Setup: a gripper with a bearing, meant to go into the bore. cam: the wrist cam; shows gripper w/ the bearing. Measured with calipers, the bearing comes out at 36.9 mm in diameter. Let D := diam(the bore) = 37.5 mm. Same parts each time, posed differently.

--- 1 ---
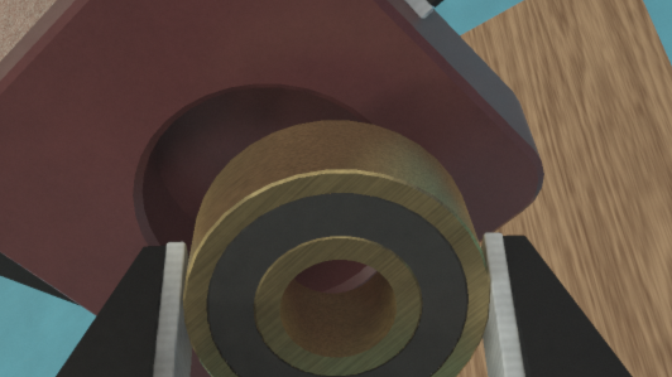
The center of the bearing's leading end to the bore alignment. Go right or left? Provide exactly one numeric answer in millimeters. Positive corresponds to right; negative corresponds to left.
-8.7
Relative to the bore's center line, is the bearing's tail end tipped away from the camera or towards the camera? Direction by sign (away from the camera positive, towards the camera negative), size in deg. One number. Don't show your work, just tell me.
-7
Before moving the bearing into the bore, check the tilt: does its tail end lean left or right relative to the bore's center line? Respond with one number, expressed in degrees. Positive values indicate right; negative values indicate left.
1
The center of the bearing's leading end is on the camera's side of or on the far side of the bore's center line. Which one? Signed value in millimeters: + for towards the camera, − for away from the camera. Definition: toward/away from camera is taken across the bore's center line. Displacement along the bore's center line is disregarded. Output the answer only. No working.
2.6
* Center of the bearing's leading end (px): (333, 248)
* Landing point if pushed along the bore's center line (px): (331, 193)
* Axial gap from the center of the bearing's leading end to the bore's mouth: 13.5 mm

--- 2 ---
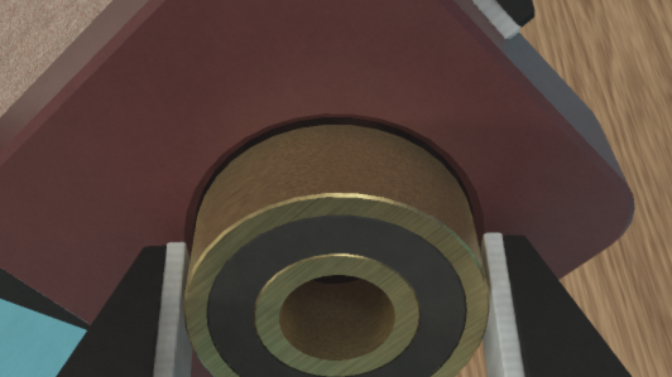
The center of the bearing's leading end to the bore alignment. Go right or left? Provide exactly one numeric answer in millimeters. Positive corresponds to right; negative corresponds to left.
0.0
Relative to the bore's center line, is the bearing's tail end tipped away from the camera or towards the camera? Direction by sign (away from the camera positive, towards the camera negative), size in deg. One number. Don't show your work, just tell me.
0
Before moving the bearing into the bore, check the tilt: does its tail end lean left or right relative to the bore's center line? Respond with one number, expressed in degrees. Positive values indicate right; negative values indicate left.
0
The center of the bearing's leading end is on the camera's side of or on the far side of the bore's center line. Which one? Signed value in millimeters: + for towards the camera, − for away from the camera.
0.0
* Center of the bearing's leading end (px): (335, 243)
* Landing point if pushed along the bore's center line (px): (335, 243)
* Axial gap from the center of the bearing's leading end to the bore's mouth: 0.2 mm

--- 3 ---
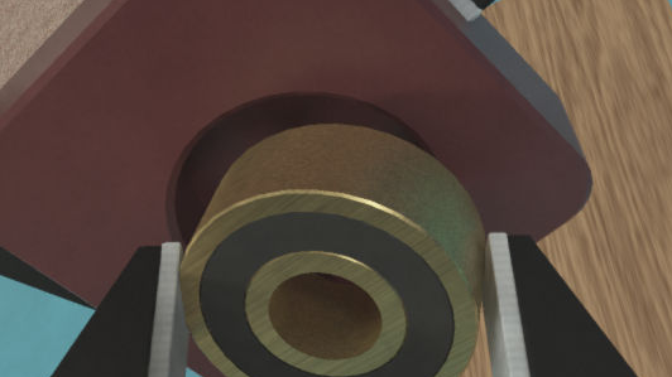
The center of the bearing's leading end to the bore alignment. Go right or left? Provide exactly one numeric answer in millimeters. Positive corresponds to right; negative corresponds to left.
-5.1
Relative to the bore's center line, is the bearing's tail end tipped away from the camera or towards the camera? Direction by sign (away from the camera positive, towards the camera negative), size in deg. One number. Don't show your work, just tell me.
-1
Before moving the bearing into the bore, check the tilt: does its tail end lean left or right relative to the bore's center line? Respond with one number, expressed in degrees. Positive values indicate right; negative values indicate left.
-12
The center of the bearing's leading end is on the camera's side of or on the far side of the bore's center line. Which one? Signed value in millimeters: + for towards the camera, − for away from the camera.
1.2
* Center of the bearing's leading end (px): (346, 244)
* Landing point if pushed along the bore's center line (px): (344, 209)
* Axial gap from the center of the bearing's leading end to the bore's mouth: 8.0 mm

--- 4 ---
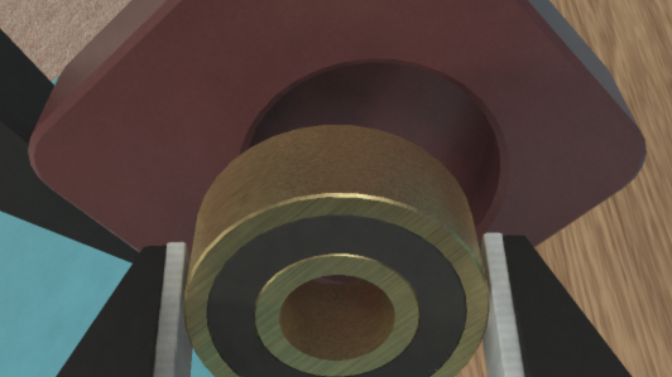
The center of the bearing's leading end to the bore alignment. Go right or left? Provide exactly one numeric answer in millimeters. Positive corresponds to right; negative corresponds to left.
5.8
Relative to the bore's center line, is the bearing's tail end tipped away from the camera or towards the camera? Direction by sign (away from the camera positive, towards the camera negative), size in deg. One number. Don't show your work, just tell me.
0
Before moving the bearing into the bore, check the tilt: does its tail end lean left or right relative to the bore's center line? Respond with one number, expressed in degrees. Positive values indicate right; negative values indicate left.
0
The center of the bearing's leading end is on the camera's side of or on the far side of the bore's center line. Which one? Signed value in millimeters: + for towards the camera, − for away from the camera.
0.7
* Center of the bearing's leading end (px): (335, 243)
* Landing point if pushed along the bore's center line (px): (333, 179)
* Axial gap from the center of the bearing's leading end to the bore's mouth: 15.3 mm

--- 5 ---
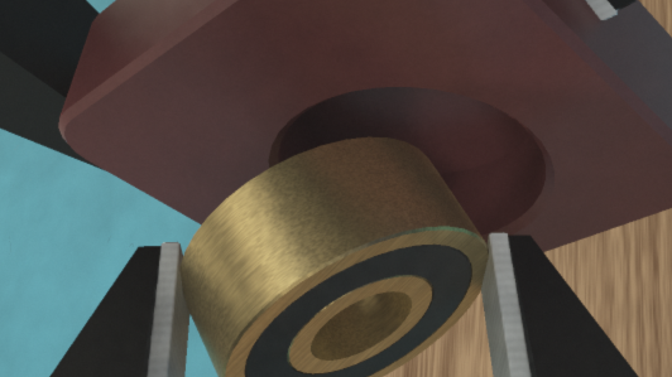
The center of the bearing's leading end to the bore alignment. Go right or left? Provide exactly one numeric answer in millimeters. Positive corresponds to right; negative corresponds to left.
12.2
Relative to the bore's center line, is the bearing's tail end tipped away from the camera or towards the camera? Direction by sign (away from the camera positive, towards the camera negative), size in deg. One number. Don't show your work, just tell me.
-4
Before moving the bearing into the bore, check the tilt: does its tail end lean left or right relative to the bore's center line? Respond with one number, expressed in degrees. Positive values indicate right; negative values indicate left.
32
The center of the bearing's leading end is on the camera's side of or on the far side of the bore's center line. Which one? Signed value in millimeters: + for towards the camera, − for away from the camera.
1.8
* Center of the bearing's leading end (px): (312, 237)
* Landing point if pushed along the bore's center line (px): (323, 163)
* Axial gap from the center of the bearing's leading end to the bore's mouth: 12.2 mm

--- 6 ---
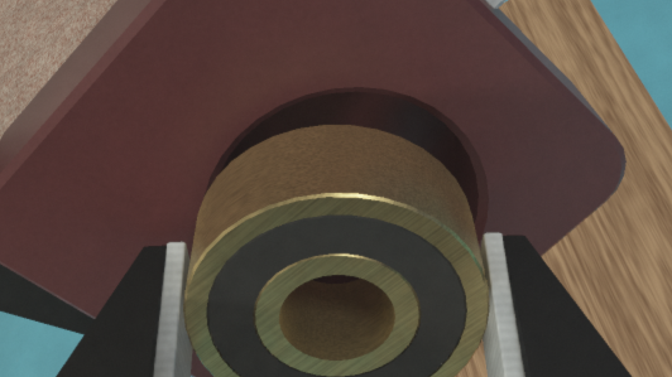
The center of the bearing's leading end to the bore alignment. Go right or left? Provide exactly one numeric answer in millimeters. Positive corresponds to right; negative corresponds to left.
2.4
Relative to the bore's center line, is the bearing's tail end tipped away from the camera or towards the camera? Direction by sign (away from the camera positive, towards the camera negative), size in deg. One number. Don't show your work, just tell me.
3
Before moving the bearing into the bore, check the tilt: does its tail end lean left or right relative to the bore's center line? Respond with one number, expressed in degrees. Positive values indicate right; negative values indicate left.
-7
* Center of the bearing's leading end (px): (335, 243)
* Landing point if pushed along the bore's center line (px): (330, 222)
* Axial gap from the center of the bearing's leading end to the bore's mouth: 5.3 mm

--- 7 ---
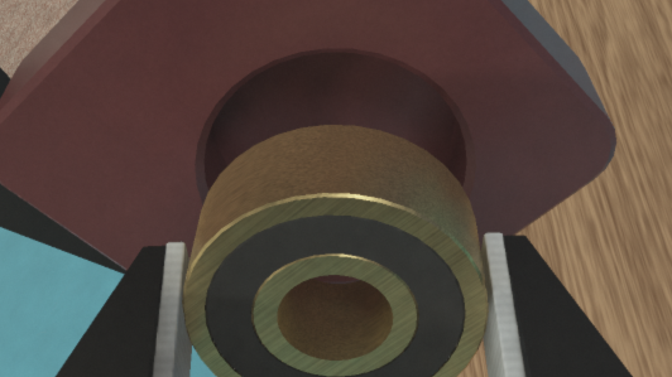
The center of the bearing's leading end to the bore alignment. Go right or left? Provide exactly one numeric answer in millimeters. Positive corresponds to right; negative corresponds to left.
0.1
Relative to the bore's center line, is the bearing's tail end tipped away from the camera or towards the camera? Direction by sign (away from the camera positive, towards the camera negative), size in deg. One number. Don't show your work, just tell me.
0
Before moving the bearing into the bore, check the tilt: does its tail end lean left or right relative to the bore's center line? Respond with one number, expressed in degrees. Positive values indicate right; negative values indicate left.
-2
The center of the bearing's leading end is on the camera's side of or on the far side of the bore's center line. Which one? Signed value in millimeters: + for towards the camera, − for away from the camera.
-2.4
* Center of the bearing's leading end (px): (337, 243)
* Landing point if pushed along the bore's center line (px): (335, 189)
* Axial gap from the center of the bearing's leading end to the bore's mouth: 12.8 mm

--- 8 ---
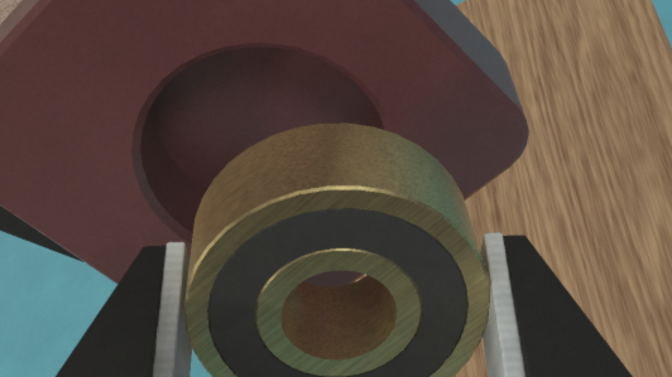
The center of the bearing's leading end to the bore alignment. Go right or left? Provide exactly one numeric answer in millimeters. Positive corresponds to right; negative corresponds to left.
-9.8
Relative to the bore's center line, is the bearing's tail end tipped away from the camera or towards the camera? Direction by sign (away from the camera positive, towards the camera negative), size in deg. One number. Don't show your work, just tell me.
-3
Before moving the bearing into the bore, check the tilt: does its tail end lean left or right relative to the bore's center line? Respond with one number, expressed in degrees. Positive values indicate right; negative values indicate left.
2
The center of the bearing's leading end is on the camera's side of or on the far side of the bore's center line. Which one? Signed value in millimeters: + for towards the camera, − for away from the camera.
1.2
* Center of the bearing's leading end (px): (332, 245)
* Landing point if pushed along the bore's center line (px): (330, 158)
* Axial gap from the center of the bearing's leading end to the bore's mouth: 21.2 mm
